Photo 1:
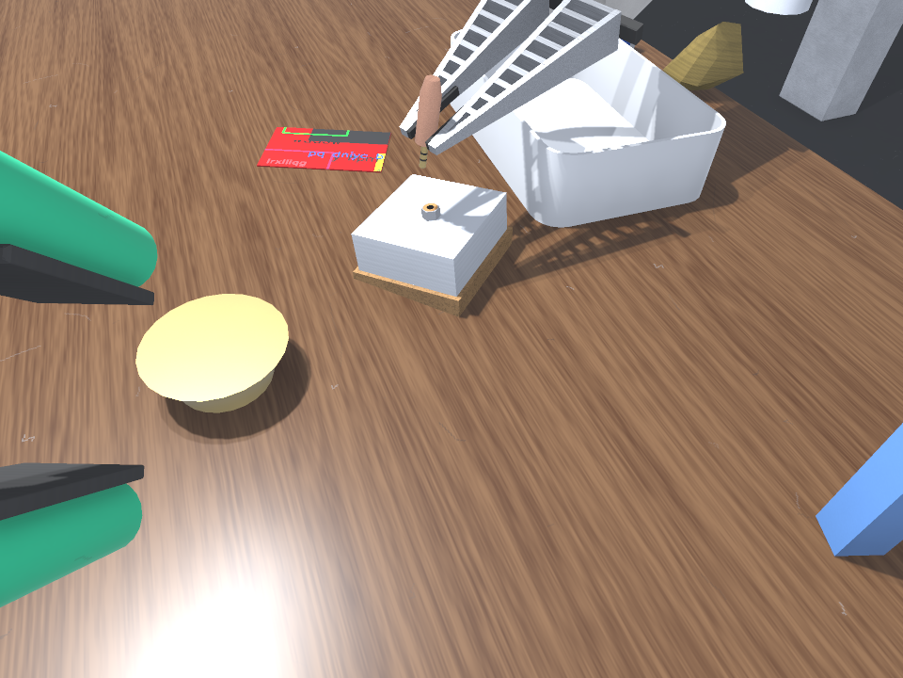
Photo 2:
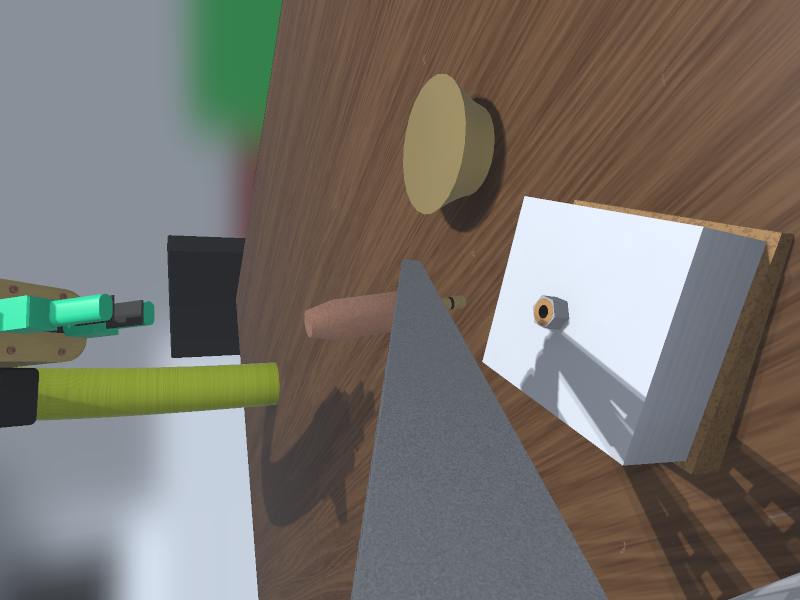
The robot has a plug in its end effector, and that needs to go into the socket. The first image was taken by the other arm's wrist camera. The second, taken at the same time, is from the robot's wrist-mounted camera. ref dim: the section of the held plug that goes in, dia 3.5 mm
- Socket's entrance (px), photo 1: [430, 207]
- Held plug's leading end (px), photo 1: [422, 167]
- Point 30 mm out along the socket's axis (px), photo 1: [424, 155]
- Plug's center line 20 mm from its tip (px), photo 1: [426, 130]
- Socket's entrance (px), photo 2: [543, 311]
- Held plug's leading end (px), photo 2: [463, 301]
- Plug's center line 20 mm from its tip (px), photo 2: [400, 310]
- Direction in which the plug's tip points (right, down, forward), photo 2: [0.90, -0.12, 0.43]
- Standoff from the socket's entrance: 2.56 cm
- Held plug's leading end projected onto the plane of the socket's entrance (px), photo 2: [535, 308]
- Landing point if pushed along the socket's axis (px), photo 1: [427, 211]
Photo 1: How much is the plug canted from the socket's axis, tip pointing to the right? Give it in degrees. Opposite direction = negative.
-12
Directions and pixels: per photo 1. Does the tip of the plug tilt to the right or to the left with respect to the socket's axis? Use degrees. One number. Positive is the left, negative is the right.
12
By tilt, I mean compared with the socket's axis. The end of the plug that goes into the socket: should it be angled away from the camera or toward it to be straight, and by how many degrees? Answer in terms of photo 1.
Toward the camera, 3°
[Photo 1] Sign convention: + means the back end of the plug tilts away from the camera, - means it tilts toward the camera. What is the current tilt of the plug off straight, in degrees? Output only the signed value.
-3
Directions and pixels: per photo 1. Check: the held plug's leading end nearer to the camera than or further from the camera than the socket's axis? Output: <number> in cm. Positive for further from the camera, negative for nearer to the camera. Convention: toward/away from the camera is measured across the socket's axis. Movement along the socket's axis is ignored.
-0.34
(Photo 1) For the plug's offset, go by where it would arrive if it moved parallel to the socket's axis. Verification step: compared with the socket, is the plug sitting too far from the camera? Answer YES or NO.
NO
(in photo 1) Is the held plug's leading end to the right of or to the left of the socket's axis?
Left
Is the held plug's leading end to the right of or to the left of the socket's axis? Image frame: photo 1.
Left
